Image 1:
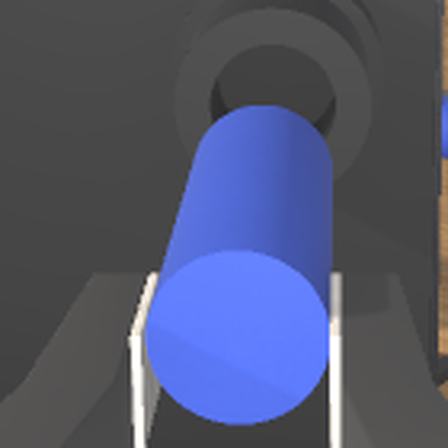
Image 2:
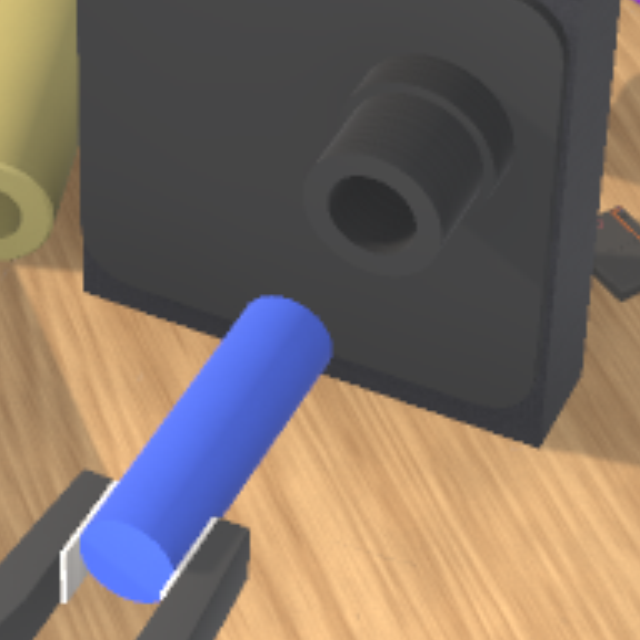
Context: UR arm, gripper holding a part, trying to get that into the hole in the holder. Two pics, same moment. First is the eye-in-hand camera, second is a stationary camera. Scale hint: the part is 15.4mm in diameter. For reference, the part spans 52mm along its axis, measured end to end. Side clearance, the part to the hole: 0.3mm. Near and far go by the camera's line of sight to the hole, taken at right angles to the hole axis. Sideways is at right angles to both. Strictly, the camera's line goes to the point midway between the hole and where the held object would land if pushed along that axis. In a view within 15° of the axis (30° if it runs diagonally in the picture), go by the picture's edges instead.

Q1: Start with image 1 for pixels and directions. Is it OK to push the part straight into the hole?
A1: Yes. It's lined up and straight, so guide it straight in.
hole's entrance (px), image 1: (272, 106)
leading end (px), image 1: (263, 173)
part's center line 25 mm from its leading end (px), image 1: (252, 241)
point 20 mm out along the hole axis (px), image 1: (266, 147)
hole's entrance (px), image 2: (371, 215)
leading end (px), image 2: (287, 335)
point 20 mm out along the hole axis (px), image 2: (318, 290)
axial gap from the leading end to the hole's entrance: 31 mm
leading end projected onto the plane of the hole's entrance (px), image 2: (371, 215)
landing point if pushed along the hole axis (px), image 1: (273, 106)
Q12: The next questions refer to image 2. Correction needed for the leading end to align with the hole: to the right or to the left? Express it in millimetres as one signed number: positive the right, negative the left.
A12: 0
